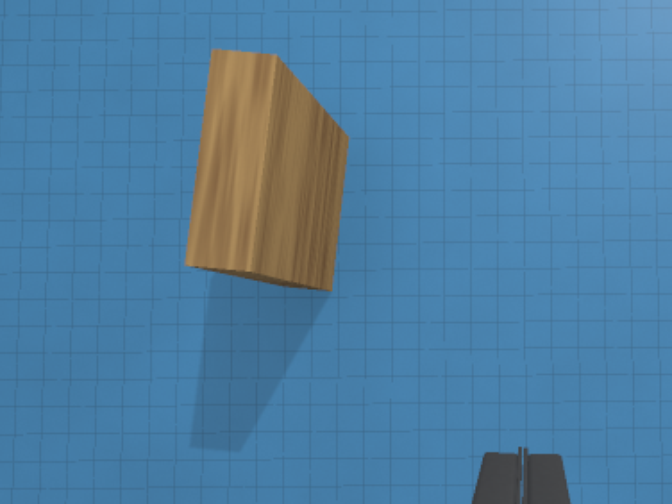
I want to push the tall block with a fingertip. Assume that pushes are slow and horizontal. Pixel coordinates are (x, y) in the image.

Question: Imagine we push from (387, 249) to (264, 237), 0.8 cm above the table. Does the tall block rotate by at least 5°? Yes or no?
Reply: Yes
